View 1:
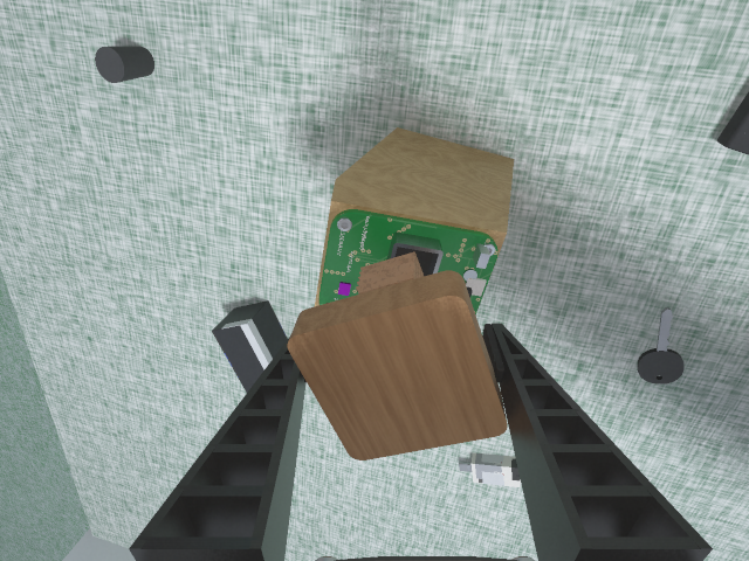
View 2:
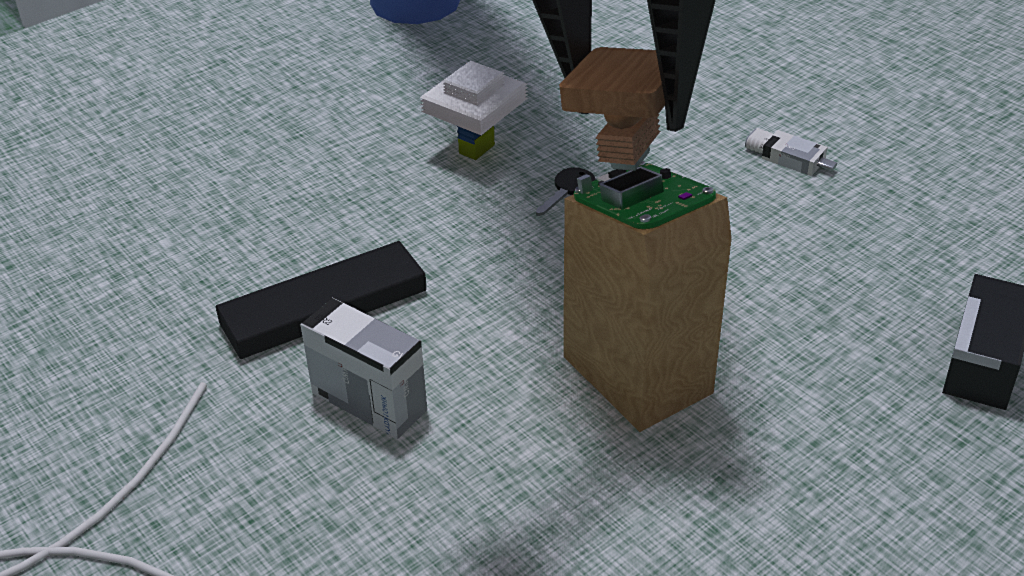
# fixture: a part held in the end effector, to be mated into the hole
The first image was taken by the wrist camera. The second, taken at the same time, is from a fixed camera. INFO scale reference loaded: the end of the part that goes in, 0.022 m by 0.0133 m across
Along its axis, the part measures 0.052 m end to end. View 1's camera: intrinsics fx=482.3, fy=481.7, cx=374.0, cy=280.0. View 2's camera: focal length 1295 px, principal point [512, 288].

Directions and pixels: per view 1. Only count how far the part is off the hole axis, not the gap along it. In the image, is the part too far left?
Yes
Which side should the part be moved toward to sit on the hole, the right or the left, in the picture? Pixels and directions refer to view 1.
right
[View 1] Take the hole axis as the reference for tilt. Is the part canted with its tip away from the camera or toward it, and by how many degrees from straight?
Tip away from the camera, 2°
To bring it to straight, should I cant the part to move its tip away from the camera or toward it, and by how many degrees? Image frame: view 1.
Tip toward the camera, 2°
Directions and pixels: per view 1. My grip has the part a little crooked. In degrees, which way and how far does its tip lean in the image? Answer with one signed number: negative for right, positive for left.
-5°
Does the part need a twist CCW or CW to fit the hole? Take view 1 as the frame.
It needs a 32° twist CW.
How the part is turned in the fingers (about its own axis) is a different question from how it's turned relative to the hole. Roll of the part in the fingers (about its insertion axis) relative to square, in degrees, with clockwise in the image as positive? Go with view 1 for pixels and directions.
-21°
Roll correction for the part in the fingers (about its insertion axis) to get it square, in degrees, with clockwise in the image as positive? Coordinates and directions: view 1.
21°
